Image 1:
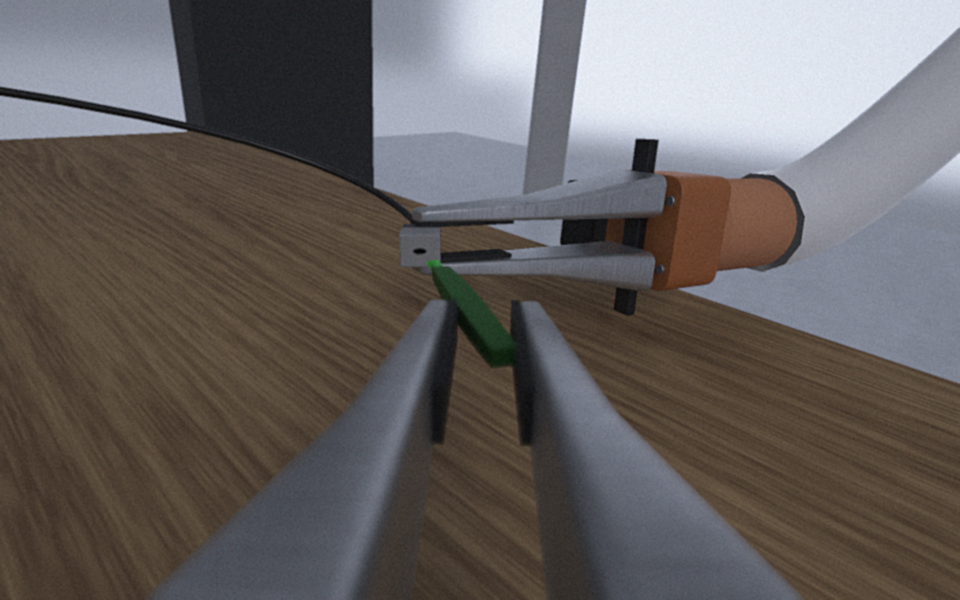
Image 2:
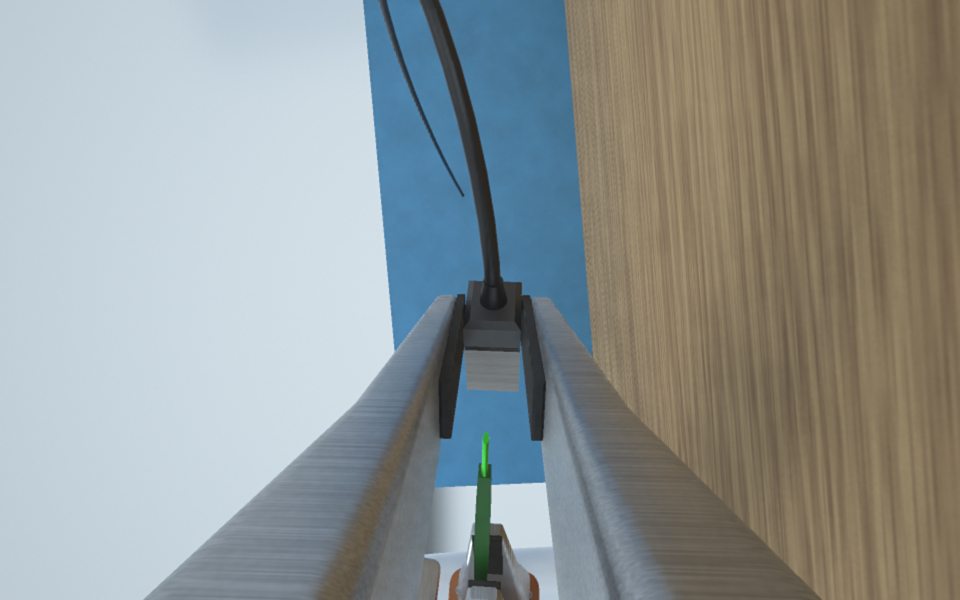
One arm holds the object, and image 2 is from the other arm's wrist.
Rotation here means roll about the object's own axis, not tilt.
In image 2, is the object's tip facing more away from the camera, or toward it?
toward
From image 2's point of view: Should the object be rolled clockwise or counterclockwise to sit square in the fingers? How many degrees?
0.3 degrees counterclockwise
